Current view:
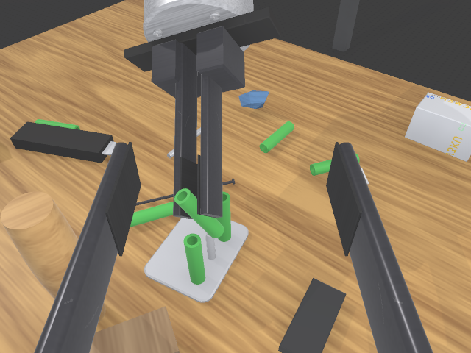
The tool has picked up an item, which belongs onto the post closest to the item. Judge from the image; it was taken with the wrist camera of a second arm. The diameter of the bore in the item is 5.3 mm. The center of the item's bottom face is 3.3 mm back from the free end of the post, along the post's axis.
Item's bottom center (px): (217, 231)
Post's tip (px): (209, 233)
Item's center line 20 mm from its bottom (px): (198, 212)
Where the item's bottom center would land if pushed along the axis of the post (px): (217, 235)
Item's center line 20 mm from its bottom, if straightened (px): (215, 207)

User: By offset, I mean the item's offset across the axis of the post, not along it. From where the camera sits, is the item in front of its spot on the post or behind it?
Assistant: in front

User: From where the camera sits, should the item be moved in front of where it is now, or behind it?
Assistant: behind

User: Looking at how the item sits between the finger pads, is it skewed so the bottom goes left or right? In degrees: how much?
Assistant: 3 deg right

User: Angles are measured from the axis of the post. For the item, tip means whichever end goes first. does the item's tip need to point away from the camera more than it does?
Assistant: no
